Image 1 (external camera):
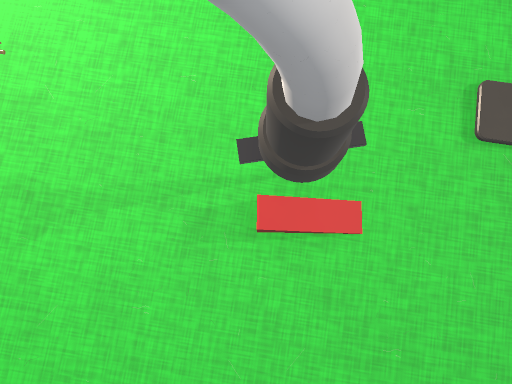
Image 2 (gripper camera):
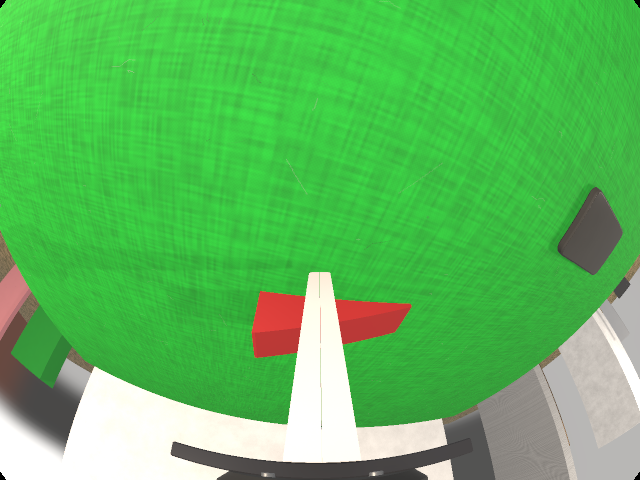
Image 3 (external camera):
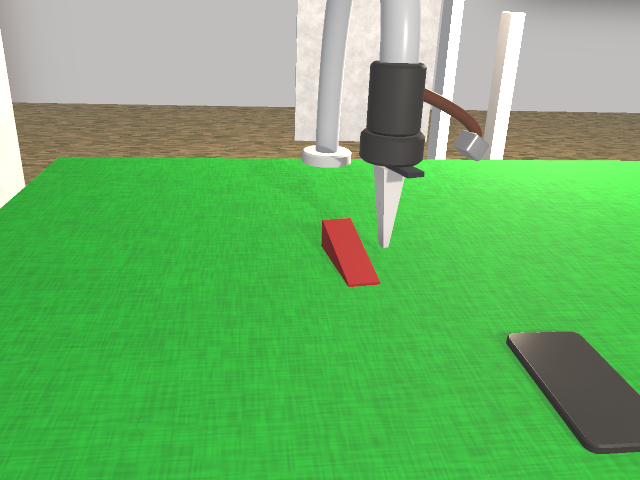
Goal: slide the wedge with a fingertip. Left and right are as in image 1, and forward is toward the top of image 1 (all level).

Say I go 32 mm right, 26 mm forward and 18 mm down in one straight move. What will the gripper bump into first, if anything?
The table
